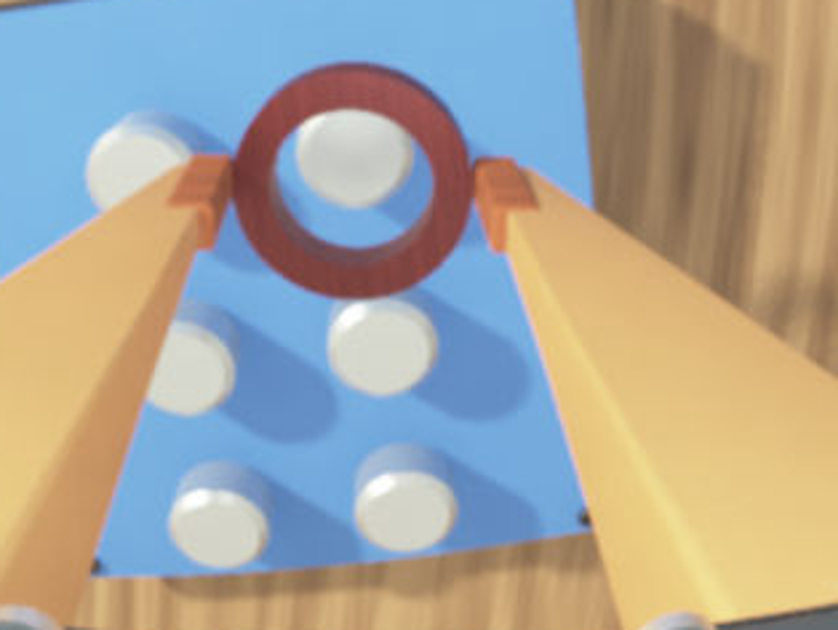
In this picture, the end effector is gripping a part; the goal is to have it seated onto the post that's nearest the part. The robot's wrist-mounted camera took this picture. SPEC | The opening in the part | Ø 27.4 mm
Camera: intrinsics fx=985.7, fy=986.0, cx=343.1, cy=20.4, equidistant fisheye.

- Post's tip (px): x=355, y=155
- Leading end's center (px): x=355, y=174
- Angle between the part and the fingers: 4 deg
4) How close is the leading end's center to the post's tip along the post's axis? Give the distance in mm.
Unclear when looking along the axis: roughly 23 to 44 mm. A look from the side would settle it.
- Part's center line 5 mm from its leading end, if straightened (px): x=355, y=182
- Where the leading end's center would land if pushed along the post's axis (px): x=355, y=135
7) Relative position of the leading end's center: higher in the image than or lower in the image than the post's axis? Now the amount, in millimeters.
Higher, 4.3 mm
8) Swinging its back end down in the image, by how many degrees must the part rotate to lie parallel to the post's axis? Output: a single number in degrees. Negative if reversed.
-2
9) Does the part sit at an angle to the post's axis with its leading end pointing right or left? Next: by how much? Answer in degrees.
Right, 4 deg
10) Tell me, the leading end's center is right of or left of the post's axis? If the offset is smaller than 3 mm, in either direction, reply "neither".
neither
